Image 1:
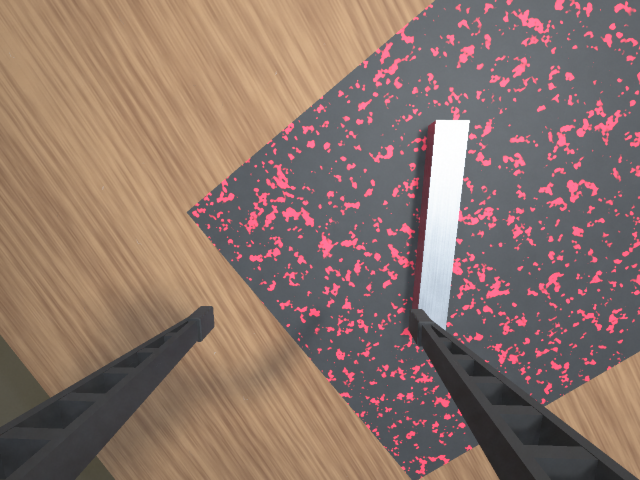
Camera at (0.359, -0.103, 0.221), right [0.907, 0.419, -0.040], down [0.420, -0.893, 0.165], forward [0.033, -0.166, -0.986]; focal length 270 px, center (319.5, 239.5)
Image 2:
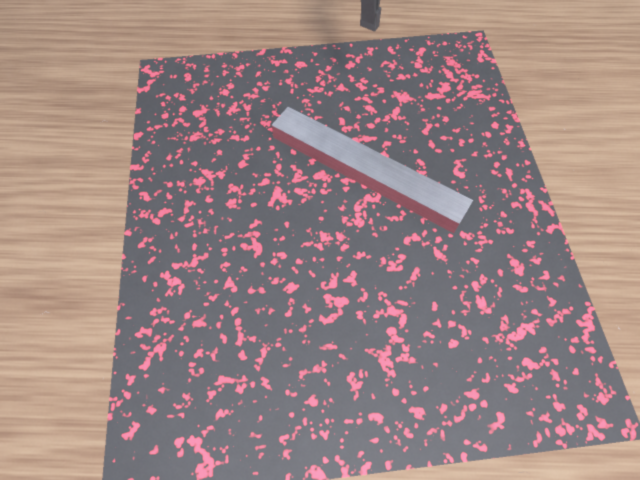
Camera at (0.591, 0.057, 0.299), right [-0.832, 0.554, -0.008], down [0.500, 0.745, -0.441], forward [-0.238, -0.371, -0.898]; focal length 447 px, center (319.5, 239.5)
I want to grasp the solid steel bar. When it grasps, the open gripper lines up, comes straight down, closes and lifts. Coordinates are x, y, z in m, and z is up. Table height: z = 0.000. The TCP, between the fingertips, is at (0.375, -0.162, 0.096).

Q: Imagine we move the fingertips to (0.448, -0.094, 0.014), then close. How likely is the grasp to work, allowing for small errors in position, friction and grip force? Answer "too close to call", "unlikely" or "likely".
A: too close to call

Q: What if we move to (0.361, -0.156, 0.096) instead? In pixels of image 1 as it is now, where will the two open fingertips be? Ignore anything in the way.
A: (192, 295) and (388, 298)

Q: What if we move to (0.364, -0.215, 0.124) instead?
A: (116, 439) and (342, 447)

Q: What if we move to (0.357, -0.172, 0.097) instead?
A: (172, 319) and (366, 323)

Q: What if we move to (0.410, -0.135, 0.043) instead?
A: (307, 270) and (452, 272)
